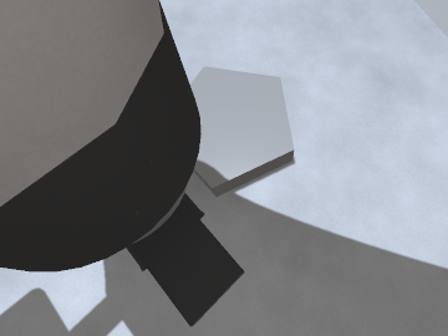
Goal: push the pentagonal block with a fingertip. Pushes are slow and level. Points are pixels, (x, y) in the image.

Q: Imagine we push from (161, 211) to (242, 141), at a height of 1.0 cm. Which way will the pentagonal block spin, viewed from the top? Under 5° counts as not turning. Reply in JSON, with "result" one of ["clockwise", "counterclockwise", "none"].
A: {"result": "counterclockwise"}
